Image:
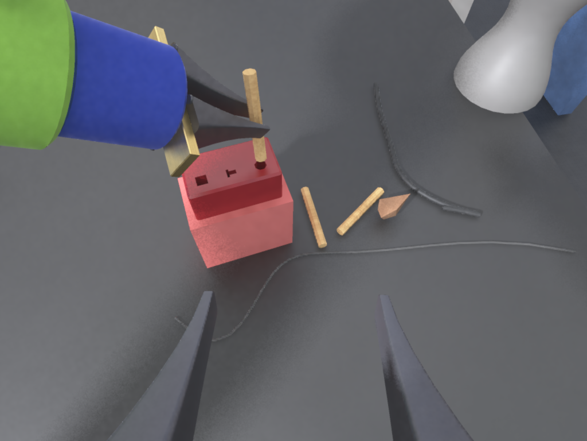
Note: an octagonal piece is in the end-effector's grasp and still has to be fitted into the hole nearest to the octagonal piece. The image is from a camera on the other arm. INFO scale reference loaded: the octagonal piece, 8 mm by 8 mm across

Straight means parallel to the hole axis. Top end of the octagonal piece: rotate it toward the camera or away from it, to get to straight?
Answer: Toward
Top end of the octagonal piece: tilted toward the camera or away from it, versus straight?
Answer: Away
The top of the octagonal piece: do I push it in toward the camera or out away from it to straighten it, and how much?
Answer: In toward the camera, 13 degrees
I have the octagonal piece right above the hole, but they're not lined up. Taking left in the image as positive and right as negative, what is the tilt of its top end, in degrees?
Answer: 2°
